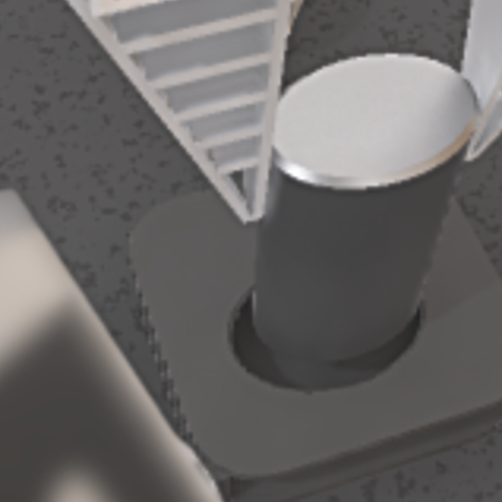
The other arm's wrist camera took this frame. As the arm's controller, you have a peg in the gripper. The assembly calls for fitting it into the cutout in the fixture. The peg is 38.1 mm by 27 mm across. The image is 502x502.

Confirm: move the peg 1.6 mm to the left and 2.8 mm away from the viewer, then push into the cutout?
No. That move goes the wrong way. Turn the peg 6° clockwise, as seen from its rear end. Shift the peg 1.6 mm to the left and 2.8 mm toward the viewer. Then guide it straight in.
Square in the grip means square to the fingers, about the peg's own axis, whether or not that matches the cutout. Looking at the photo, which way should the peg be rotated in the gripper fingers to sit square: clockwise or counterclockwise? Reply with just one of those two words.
clockwise
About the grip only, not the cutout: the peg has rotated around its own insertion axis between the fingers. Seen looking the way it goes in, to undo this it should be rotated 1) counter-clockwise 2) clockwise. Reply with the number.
2
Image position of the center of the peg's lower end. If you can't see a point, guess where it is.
(337, 304)
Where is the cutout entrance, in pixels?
(327, 320)
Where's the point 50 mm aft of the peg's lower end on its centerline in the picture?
(365, 149)
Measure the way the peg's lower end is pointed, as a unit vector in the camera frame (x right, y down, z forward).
[-0.03, 0.51, 0.86]
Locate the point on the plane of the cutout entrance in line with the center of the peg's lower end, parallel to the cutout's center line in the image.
(336, 310)
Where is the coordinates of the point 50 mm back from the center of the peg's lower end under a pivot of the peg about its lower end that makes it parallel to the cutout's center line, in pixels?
(361, 150)
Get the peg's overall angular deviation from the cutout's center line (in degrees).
1°
